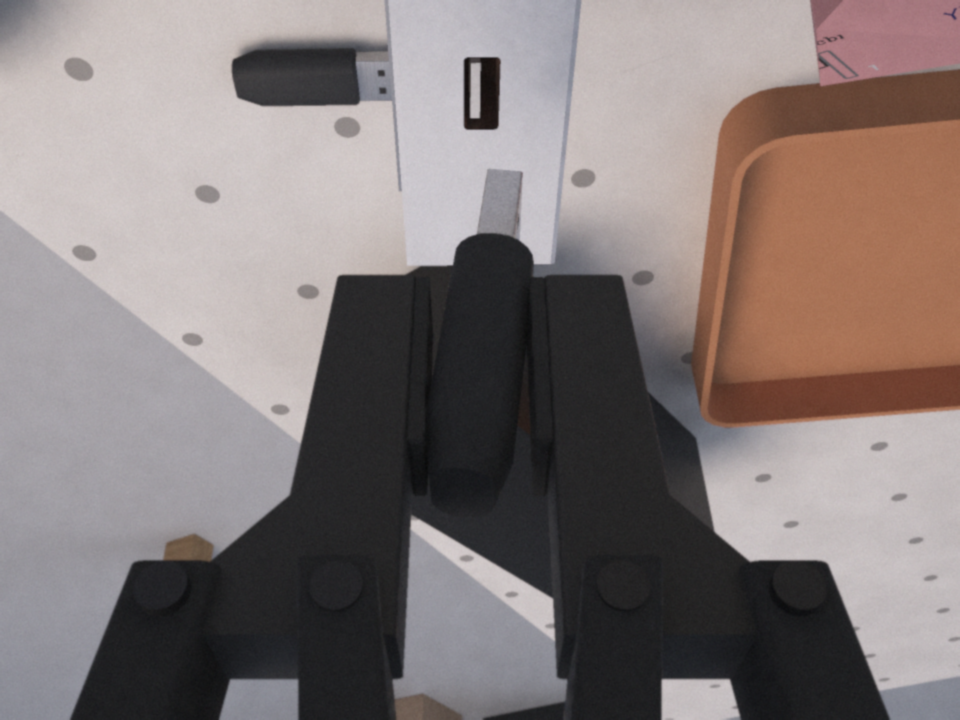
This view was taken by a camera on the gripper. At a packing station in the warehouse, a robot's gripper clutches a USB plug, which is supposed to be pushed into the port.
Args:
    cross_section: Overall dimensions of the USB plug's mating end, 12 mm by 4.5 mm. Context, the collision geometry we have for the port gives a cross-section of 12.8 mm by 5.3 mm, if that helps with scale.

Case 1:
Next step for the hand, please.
Tilt the USB plug's tail end 8 degrees right, pivoting on its leading end. Shift the USB plug 2 mm left and 1 mm farther from the camera. Then slide it straight in.

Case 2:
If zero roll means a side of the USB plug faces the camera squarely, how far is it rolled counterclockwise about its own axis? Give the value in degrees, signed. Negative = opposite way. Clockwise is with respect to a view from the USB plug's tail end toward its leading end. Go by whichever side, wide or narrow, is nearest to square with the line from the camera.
5
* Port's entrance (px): [481, 94]
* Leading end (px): [504, 203]
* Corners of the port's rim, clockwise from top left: [463, 57], [500, 56], [498, 129], [463, 130]
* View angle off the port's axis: 37 degrees
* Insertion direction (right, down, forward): [-0.03, -0.79, 0.61]

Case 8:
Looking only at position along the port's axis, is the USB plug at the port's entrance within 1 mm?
No
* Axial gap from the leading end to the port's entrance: 24 mm
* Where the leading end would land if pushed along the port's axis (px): [496, 88]
